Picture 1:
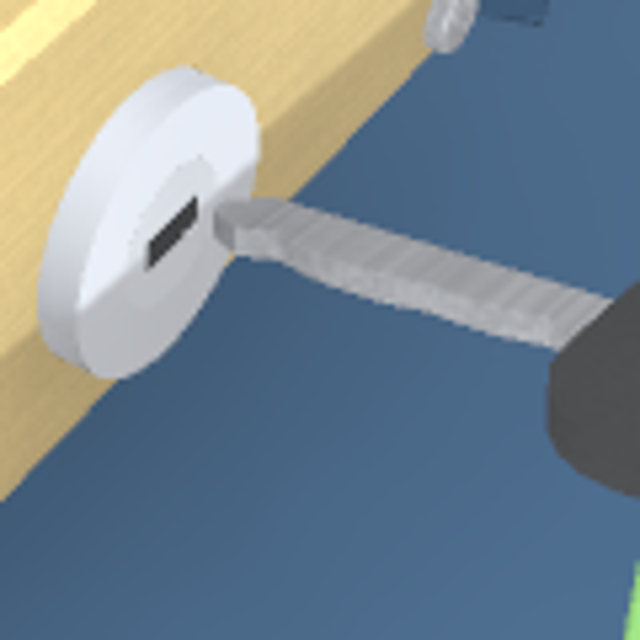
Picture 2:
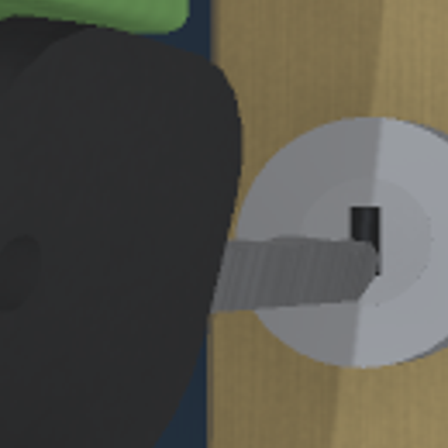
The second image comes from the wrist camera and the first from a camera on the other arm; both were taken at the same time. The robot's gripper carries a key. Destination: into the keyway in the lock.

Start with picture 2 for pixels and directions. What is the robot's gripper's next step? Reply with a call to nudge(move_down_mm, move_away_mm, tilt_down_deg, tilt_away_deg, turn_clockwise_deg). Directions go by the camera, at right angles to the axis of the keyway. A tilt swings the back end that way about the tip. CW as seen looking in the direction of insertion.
nudge(-2.2, 1.4, 1, 11, -11)
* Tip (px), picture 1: (219, 218)
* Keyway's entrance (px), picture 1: (171, 233)
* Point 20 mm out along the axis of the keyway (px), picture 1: (402, 344)
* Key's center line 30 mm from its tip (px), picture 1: (577, 329)
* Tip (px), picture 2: (363, 265)
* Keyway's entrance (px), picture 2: (365, 241)
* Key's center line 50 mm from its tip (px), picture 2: (18, 268)
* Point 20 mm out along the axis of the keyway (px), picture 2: (219, 241)
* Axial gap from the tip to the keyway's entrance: 2.9 mm
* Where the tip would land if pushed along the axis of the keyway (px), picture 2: (380, 264)
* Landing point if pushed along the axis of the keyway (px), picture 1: (188, 203)
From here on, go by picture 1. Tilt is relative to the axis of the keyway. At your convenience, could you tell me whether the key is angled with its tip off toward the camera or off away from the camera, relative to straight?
Away
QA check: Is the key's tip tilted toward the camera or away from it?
The tip is tilted 9° away from the camera.
